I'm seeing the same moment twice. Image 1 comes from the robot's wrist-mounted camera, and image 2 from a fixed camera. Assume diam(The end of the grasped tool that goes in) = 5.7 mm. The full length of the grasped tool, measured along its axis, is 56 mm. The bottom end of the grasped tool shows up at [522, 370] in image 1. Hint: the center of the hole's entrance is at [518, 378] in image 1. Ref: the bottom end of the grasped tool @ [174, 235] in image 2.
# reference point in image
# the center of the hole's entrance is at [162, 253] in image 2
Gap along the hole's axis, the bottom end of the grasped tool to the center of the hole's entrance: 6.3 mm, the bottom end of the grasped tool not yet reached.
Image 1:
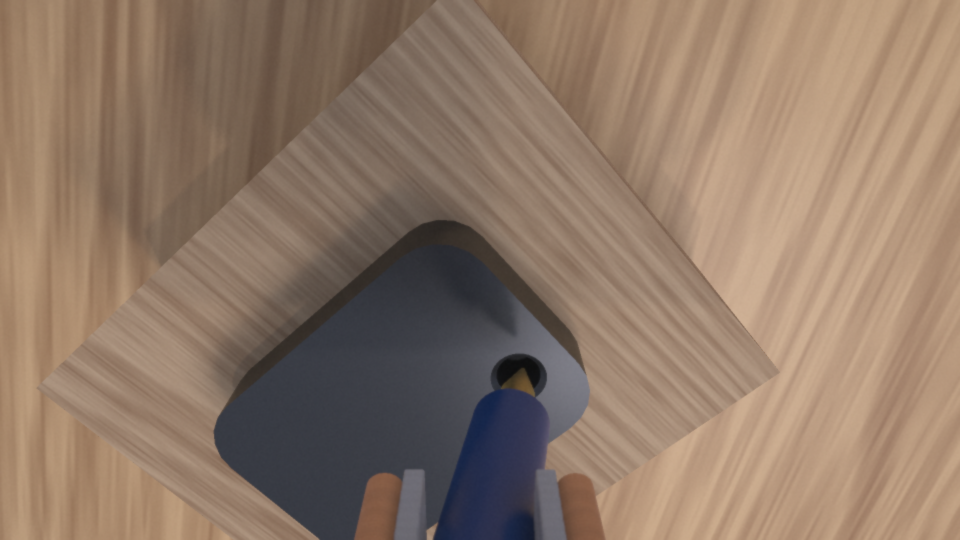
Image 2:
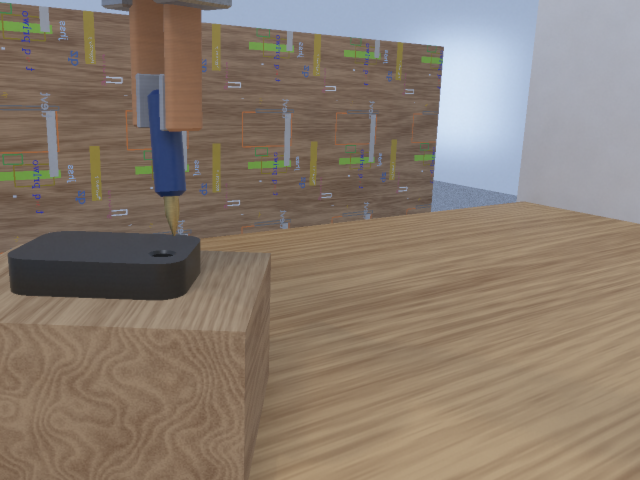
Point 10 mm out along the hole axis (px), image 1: [521, 407]
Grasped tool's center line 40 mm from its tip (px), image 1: [489, 519]
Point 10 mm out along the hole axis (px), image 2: [161, 228]
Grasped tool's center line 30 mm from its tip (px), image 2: [168, 159]
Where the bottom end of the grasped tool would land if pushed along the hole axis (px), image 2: [174, 251]
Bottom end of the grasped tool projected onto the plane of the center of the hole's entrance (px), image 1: [520, 353]
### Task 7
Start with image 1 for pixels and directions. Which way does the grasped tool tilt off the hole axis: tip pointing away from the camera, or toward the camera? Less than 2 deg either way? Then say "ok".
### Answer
Away
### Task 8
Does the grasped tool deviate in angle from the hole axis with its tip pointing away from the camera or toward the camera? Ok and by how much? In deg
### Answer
Away, 4 deg
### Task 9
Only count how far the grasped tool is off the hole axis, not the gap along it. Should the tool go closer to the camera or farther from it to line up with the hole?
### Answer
Farther
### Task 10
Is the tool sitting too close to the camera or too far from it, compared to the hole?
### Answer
Too close
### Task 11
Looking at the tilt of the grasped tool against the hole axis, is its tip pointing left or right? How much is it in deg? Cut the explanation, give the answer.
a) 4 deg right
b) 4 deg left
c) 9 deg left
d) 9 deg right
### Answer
d
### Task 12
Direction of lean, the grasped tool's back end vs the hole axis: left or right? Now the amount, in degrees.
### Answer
Left, 9 deg
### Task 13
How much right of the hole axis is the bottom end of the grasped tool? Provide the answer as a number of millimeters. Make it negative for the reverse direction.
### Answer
0.9
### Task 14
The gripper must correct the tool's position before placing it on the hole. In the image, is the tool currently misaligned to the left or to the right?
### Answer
To the right
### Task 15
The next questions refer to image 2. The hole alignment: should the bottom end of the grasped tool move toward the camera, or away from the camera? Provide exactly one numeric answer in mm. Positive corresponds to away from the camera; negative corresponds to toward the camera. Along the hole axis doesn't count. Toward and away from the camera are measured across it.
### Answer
-2.9
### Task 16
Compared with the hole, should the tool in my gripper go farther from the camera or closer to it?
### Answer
It should go closer to the camera.
